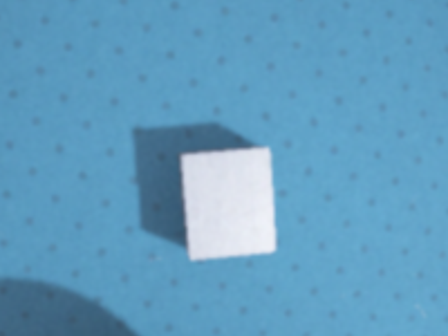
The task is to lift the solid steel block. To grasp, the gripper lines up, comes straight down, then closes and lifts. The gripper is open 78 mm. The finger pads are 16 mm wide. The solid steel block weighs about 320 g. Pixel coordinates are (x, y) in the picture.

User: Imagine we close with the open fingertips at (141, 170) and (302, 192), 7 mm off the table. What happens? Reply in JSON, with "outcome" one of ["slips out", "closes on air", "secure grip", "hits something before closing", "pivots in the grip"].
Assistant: {"outcome": "secure grip"}
